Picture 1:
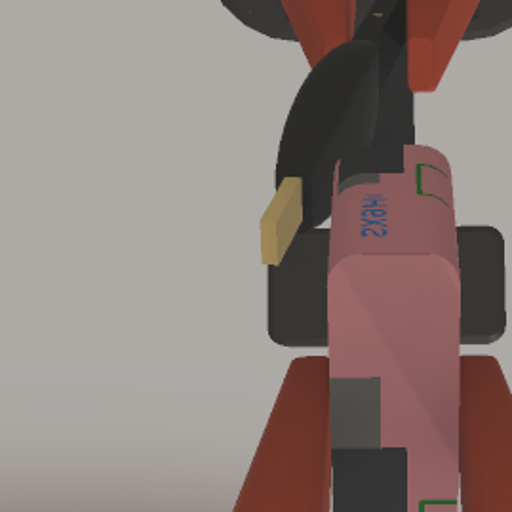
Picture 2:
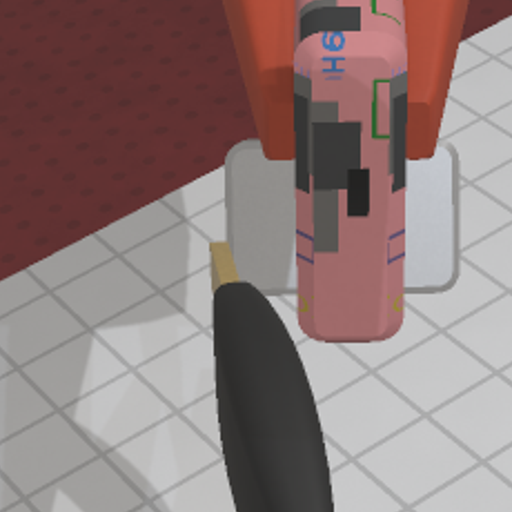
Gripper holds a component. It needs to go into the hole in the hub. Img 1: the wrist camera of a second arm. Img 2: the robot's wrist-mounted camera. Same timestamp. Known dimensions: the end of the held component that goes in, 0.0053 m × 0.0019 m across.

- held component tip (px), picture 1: [268, 244]
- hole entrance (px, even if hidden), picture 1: [401, 310]
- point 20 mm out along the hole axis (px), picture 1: [399, 223]
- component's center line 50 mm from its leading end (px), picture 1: [360, 77]
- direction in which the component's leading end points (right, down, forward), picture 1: [-0.18, 0.41, -0.89]
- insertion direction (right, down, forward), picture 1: [0.01, 0.43, -0.90]
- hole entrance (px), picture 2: [358, 193]
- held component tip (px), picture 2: [219, 263]
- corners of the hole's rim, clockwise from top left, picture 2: [347, 169], [368, 169], [368, 216], [347, 216]
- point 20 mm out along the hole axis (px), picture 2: [360, 291]
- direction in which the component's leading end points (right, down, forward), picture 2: [-0.17, -0.51, 0.84]
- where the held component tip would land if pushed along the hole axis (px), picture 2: [223, 219]
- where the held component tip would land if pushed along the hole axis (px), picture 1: [263, 285]
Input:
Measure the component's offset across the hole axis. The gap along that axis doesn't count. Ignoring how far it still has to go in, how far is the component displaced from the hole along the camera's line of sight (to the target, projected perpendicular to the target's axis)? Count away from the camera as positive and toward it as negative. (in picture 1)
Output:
-2.0 mm
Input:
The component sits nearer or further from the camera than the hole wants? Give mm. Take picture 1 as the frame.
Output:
Nearer, 2.0 mm.
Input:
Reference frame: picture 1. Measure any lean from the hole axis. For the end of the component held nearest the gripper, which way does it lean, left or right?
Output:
right
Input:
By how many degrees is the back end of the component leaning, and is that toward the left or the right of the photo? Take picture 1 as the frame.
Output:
11°, toward the right.
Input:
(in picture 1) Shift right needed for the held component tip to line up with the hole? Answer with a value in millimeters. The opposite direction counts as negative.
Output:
14.5
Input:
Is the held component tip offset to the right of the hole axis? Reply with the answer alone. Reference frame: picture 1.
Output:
no
